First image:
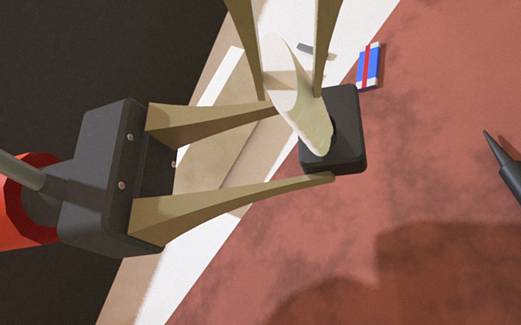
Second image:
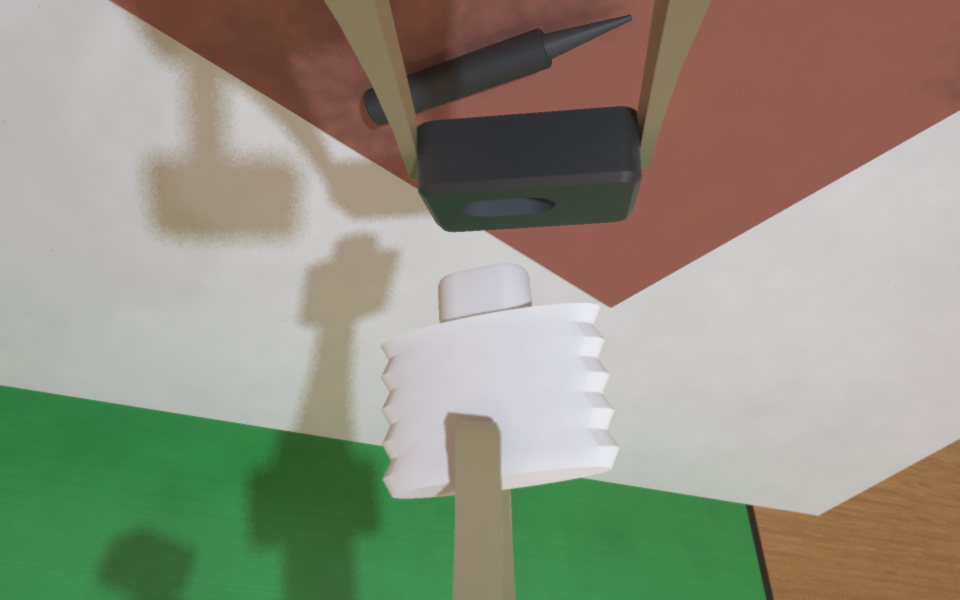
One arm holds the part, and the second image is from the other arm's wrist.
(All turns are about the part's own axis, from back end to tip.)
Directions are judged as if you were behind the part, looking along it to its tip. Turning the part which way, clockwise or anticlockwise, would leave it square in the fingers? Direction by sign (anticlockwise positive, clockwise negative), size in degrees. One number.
-11

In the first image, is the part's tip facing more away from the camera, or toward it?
Away

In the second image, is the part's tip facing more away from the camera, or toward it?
Away
